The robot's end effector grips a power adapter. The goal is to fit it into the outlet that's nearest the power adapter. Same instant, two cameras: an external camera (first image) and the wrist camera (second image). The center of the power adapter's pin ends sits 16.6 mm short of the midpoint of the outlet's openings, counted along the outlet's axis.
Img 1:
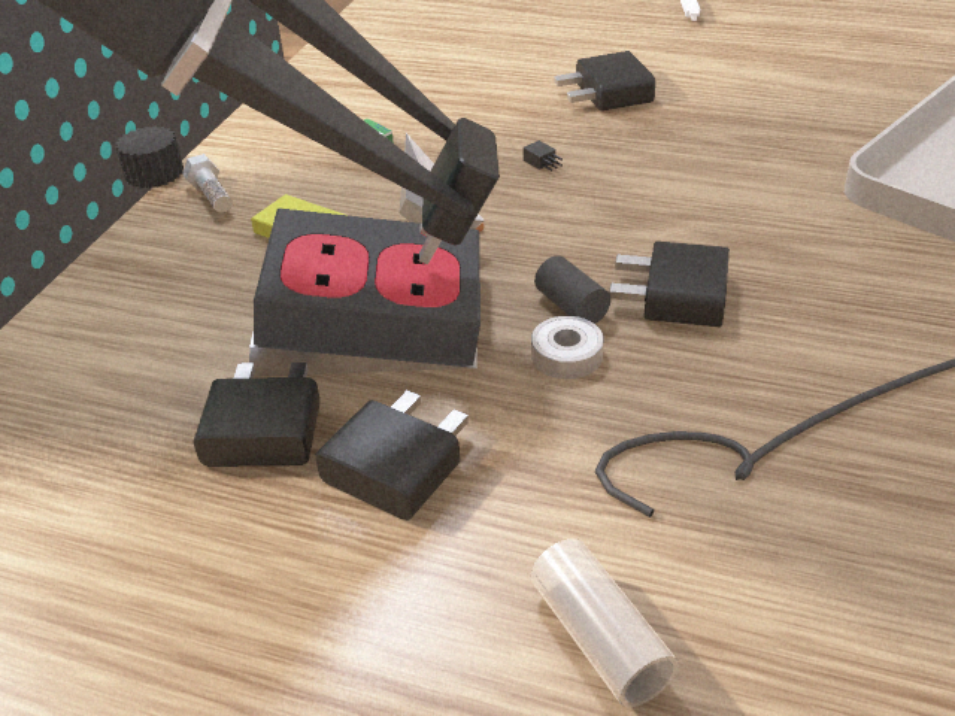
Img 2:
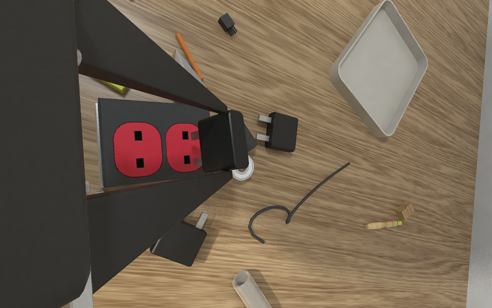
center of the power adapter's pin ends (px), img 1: [423, 245]
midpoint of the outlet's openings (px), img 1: [418, 273]
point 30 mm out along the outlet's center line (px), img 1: [425, 213]
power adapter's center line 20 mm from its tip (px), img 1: [445, 206]
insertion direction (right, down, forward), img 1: [-0.13, 0.76, 0.64]
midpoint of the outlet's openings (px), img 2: [186, 147]
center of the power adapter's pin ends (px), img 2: [193, 149]
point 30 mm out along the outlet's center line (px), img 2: [199, 144]
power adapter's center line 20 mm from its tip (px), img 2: [210, 145]
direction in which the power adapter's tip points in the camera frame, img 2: [-0.80, 0.14, 0.58]
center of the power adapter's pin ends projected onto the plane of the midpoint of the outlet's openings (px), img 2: [187, 150]
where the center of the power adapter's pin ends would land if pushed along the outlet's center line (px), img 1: [419, 278]

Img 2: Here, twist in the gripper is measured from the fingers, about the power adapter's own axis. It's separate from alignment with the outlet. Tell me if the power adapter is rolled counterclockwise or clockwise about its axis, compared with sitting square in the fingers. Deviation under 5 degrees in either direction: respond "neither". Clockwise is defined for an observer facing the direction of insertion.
neither

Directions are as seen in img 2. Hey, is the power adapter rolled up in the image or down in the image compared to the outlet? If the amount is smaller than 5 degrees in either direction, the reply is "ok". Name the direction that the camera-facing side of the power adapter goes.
ok

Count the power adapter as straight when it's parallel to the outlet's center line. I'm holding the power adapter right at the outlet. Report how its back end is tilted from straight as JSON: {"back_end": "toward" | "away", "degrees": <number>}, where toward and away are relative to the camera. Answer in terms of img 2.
{"back_end": "away", "degrees": 20}

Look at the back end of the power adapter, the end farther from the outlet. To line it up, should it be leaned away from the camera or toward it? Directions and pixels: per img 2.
Toward it

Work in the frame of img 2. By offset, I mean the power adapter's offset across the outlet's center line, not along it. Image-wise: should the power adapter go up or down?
Up
